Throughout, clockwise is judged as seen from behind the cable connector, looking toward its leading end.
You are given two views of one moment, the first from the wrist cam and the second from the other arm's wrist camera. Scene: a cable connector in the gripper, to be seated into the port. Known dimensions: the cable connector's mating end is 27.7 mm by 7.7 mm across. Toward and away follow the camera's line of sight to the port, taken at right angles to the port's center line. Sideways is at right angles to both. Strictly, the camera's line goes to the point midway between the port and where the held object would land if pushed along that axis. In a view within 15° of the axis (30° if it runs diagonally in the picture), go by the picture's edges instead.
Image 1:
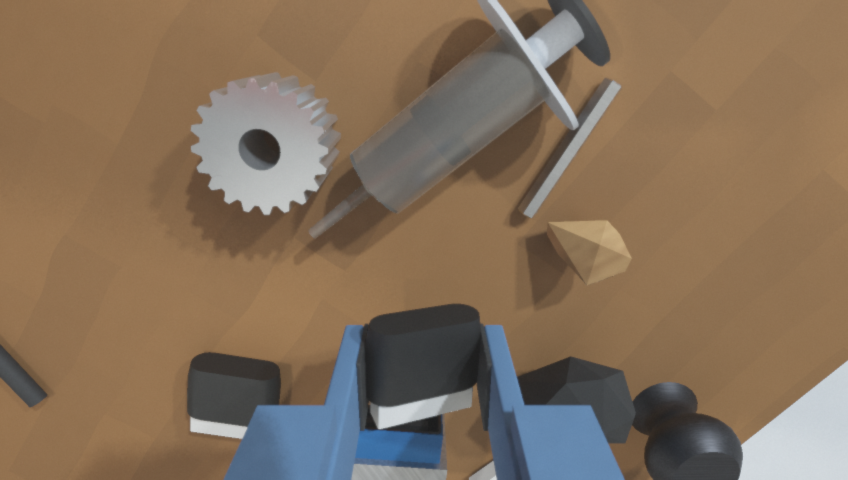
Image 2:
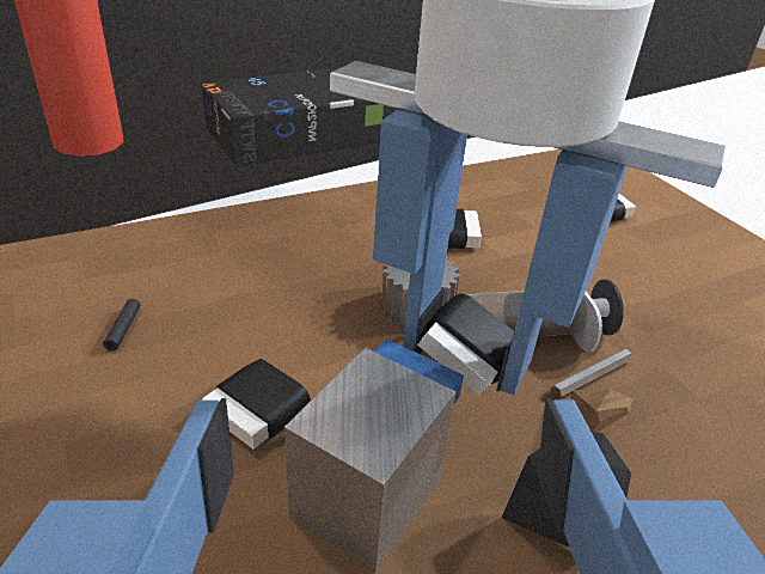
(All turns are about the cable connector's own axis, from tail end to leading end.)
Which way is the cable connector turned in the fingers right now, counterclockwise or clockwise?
Counterclockwise
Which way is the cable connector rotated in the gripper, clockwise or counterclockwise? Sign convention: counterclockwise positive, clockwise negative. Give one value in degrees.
22.3
